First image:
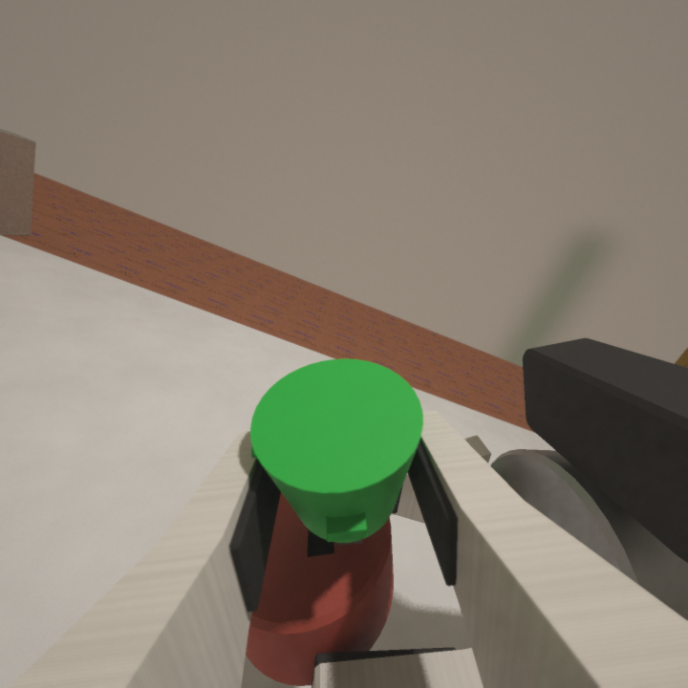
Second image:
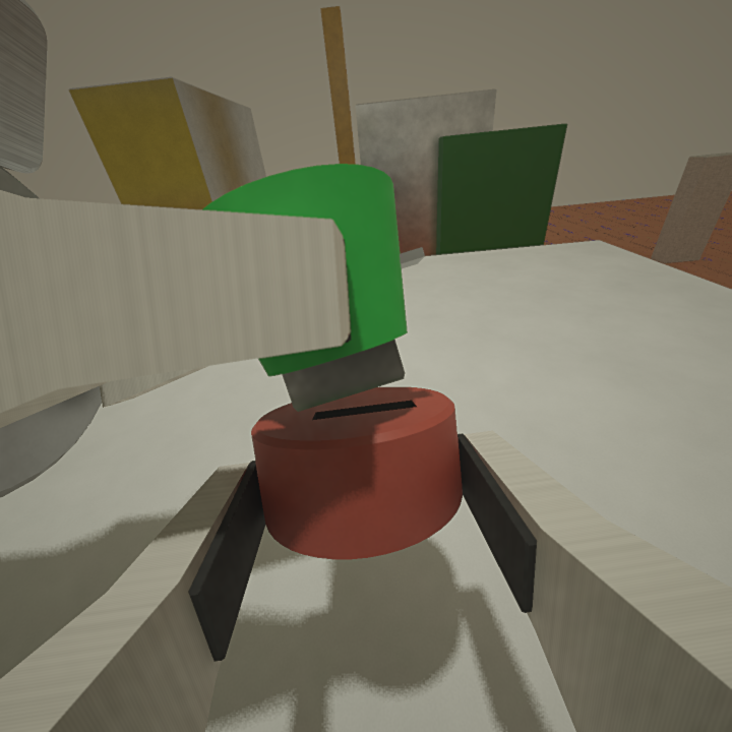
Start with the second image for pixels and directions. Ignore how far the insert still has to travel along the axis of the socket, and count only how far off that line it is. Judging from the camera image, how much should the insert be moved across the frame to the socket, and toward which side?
2.4 mm toward the right
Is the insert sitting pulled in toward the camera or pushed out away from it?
Pulled in toward the camera, 8.2 mm.
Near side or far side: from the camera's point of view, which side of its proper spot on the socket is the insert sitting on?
Near side
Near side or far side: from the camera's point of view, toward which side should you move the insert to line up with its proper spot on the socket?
Far side
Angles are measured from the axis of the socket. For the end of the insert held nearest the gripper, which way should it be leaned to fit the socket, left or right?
right
